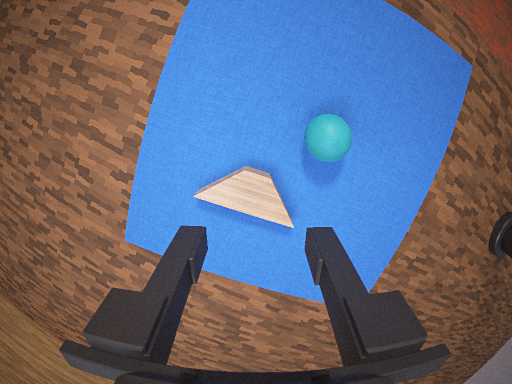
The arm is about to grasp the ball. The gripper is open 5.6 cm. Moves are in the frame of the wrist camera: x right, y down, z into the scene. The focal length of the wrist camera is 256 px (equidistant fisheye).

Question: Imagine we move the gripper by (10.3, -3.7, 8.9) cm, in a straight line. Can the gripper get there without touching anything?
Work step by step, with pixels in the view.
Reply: Path of the gripper's tip: (256, 238) to (363, 180)
Height above the table: 15.8 cm to 6.1 cm
Nothing is in the way.
Answer: Yes

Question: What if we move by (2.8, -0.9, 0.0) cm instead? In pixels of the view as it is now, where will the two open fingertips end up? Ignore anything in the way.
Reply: (256, 222) and (352, 221)

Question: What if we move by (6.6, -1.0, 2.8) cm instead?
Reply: (311, 216) and (383, 215)
